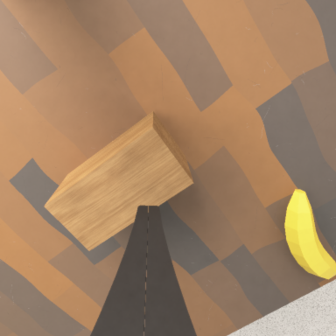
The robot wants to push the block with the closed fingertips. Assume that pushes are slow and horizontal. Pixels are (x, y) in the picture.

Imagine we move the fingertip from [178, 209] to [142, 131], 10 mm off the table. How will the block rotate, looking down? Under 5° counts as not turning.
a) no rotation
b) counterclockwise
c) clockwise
b
